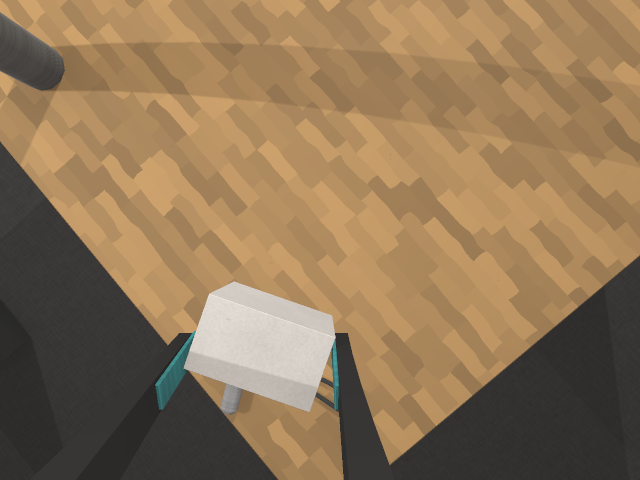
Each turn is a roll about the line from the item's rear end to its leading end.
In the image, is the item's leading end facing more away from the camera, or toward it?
away
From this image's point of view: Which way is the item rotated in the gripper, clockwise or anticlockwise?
clockwise
